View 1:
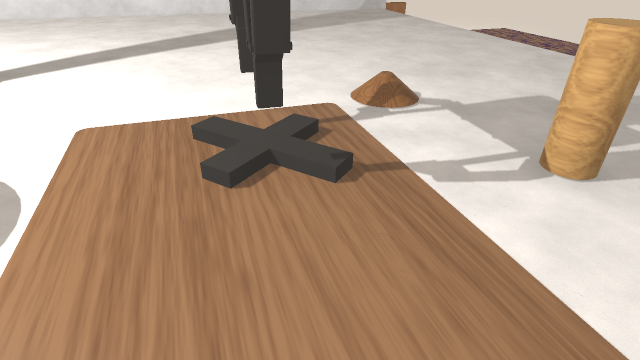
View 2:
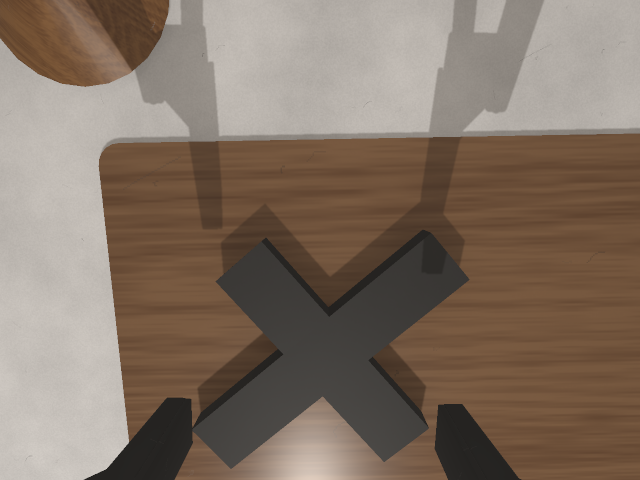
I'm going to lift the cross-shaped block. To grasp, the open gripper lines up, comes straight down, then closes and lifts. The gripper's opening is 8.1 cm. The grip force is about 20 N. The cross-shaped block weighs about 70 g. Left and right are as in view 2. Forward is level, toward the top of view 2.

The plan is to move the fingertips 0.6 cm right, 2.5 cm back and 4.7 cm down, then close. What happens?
A finger hits the cross-shaped block on the way in.
